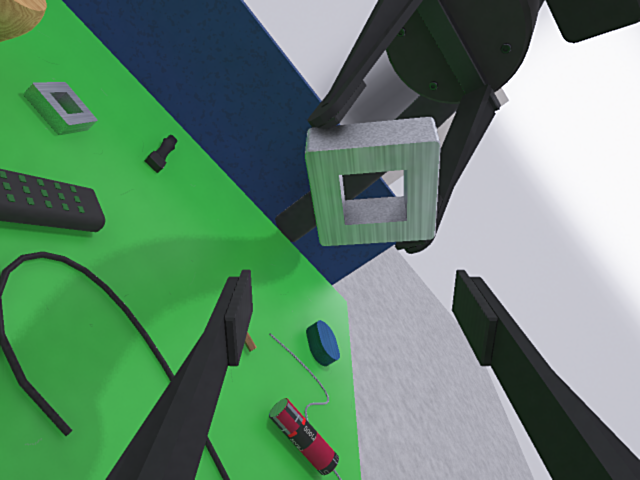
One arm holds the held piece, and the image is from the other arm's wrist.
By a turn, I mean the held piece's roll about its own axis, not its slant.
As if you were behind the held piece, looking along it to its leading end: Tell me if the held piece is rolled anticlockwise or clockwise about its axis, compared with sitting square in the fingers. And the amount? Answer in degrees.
Anticlockwise, 31 degrees
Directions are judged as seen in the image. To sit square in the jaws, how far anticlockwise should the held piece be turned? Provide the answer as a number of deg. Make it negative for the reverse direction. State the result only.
+31
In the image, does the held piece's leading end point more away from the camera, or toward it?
Toward
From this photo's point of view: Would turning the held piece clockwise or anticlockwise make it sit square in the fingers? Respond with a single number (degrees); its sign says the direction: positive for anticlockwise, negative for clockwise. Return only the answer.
+31
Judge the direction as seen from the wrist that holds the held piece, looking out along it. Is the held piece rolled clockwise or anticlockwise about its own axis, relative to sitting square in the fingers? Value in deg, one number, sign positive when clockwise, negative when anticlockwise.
-31
